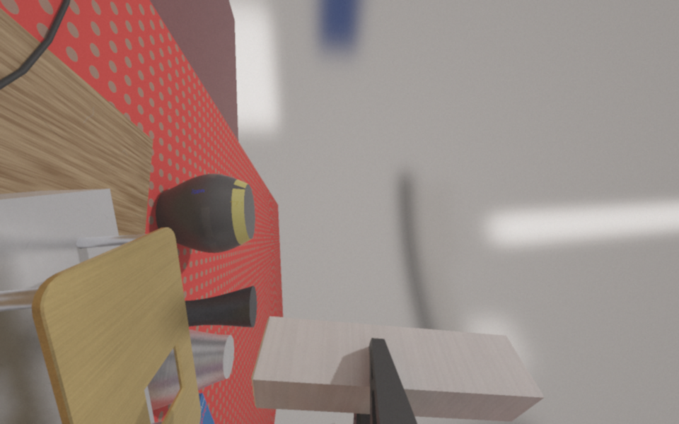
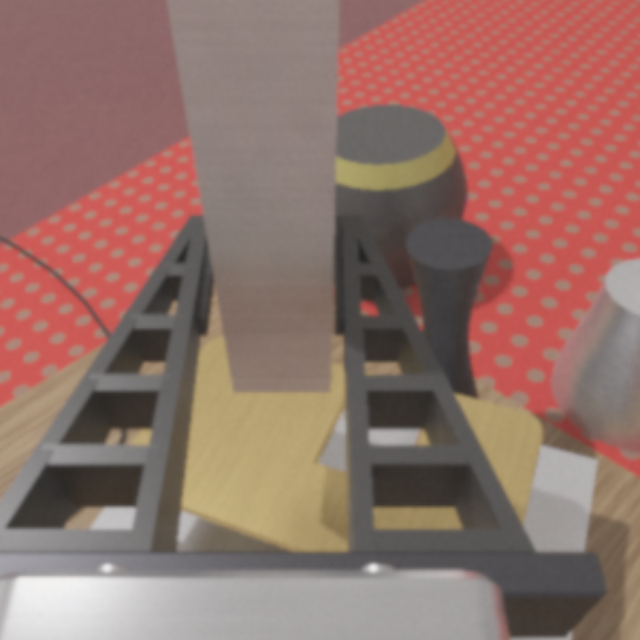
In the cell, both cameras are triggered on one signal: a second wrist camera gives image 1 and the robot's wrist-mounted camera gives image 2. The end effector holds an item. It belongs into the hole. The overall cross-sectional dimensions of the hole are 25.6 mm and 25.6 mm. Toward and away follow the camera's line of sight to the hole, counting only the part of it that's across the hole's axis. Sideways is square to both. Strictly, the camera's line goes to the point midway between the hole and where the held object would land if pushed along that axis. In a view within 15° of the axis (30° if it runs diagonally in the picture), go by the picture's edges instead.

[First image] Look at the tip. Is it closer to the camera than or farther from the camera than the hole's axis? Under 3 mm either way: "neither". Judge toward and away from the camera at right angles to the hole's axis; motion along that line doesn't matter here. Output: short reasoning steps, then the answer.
The first image: tip at x=261, y=360, hole at x=167, y=388
The second image: tip at x=283, y=353, hole at x=371, y=439
Let g be the gap along the axis, d the offset away from the first image's camera, and s the offset downward in the first image
s ≈ -5.1 mm
In the first image it looks 31.9 mm out along the axis: 0.92 g + 0.4 d + 0.01 s = 31.9
In the second image it looks -21.7 mm across the axis (right is positive): 0.9 d + 0.43 s = -21.7
Solving: g = 44.2 mm, d = -21.7 mm
So: closer
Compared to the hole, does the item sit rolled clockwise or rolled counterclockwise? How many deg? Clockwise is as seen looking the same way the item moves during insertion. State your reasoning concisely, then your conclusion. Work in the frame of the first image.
Across its tip, its midline runs from x=253, y=392 to x=268, y=333
Matched to the hole, that would run from x=253, y=384 to x=268, y=341
So it's rolled about 23° counterclockwise
So: counterclockwise, 23°
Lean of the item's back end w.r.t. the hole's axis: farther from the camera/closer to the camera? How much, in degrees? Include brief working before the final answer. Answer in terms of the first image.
If it were straight, the item would be seen about 81° from end-on
It's seen about 81° from end-on
Its back end leans 81 - 81 = 0°
So: 0°
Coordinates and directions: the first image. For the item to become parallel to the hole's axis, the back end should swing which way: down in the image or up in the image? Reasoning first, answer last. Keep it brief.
Tip at x=261, y=360
50 mm back along its center line: x=377, y=368
If it were straight, that would be at x=374, y=342
The difference has a component of 25.3 px down in the image
At about 2.61 px/mm, that's 25.3 / 2.61 = 9.7 mm
Its back end leans asin(9.7 / 50) = 11° that way, so its tip points up in the image
So: up
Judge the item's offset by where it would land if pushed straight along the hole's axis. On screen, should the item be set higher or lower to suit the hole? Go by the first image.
lower
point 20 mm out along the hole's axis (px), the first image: x=214, y=381
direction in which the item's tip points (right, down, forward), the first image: [-0.99, -0.11, -0.07]
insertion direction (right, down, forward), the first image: [-0.98, 0.05, -0.17]
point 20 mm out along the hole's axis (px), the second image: x=368, y=396
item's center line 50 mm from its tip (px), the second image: x=275, y=220
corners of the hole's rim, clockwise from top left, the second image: x=347, y=398, x=423, y=419, x=398, y=485, x=316, y=460
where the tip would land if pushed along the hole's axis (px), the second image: x=300, y=455
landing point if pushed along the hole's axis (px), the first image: x=144, y=378
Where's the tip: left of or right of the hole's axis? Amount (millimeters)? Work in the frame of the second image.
left, 22.0 mm
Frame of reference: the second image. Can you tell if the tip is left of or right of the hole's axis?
left
